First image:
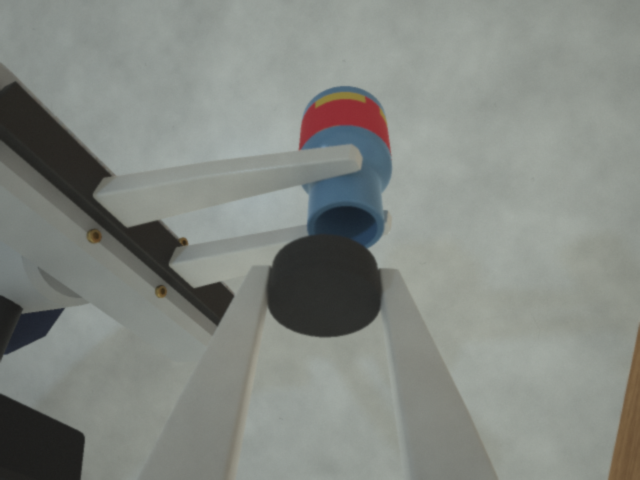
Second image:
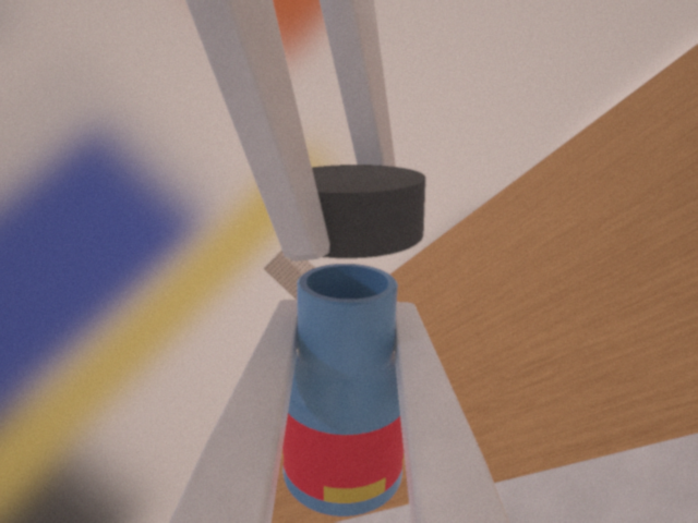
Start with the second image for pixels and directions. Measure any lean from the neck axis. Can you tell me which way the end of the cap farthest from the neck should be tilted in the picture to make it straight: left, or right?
Right
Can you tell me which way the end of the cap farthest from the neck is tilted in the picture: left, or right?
Left
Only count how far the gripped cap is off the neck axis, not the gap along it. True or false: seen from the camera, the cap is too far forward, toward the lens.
True
